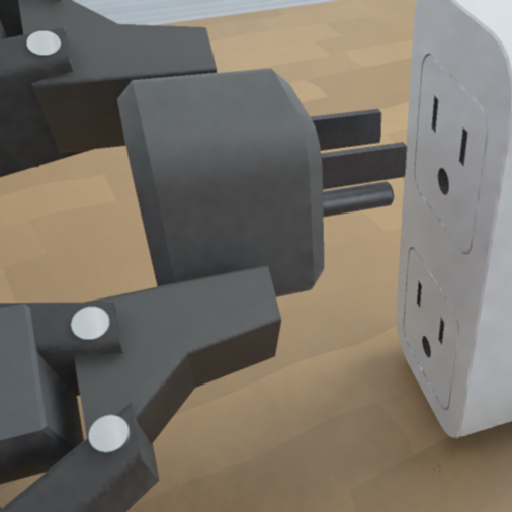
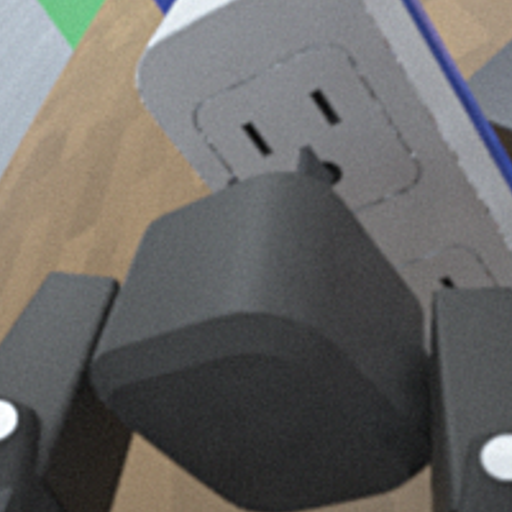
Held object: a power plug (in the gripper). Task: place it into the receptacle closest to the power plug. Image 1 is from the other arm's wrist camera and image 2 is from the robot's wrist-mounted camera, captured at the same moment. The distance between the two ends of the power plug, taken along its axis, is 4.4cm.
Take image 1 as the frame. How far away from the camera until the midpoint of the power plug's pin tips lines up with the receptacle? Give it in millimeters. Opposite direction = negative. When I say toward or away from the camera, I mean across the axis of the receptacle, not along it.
-3.0
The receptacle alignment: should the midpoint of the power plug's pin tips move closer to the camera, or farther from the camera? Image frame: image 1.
closer
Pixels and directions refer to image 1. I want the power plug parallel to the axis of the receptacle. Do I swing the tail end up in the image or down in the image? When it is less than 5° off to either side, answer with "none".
none
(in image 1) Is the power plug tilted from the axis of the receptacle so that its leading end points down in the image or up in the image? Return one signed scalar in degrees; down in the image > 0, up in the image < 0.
0
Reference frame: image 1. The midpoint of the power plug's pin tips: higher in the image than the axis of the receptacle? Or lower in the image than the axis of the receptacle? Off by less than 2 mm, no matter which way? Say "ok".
ok
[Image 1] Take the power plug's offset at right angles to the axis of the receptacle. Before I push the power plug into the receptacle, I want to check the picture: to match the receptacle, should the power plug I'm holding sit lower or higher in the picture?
higher
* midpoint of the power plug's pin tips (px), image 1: (391, 166)
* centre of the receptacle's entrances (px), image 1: (446, 154)
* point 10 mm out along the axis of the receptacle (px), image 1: (396, 162)
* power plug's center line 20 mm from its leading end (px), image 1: (284, 182)
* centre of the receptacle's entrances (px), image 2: (307, 147)
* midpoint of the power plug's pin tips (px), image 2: (297, 200)
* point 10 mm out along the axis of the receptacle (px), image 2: (302, 185)
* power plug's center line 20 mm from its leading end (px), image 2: (283, 295)
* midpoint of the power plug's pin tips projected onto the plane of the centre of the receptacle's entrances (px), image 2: (303, 162)
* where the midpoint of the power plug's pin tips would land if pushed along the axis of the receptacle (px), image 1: (440, 159)
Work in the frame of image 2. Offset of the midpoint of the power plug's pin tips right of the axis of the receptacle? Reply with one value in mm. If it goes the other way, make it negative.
-0.3
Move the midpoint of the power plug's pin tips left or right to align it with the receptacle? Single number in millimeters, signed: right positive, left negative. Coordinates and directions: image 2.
0.3
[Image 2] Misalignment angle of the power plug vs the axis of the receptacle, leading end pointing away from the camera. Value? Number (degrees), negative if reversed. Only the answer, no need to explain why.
0
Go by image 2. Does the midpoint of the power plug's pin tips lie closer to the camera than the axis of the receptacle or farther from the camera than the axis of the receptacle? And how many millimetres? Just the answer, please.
3.1 mm farther
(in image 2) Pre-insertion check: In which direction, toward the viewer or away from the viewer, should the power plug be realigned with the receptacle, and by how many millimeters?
Toward the viewer, 3.1 mm
